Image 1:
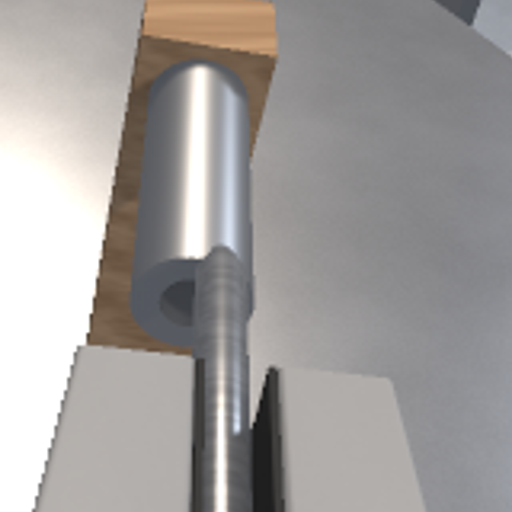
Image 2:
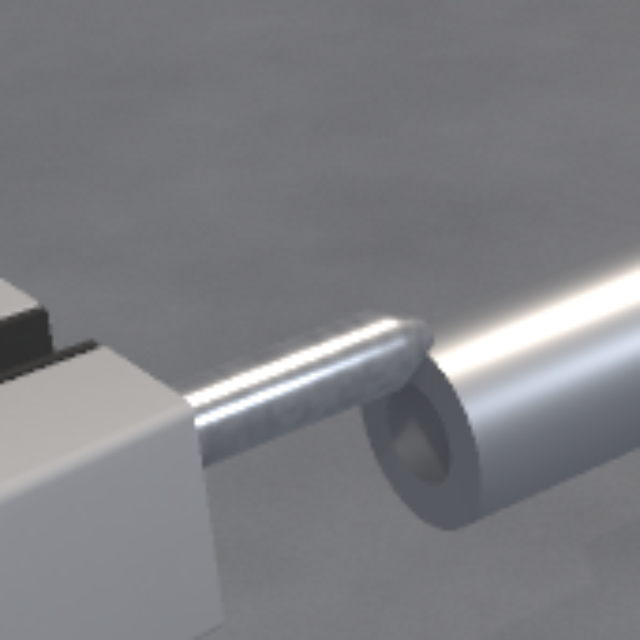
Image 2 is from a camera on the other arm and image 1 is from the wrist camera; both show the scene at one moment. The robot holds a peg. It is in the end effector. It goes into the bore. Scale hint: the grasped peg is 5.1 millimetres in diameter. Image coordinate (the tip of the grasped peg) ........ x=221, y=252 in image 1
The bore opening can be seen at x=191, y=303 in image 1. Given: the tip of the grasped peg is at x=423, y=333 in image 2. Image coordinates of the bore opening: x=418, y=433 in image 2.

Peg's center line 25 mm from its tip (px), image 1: x=220, y=454
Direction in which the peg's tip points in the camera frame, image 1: [0.00, -0.58, 0.81]
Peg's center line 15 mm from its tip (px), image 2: x=211, y=416
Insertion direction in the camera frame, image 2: [0.79, -0.33, 0.52]
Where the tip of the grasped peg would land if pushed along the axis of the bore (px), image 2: x=425, y=332
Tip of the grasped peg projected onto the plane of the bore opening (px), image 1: x=221, y=251
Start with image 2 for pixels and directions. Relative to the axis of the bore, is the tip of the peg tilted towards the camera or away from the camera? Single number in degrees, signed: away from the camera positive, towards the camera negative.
0.0
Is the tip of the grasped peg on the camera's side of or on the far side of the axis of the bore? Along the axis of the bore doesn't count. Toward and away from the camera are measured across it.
Camera's side
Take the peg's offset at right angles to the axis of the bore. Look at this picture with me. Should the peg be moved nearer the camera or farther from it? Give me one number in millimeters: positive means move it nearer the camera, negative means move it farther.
-5.6 mm
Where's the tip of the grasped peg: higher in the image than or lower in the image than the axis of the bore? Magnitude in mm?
Higher, 5.5 mm
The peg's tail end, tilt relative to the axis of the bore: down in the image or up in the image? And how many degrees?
0.0 deg
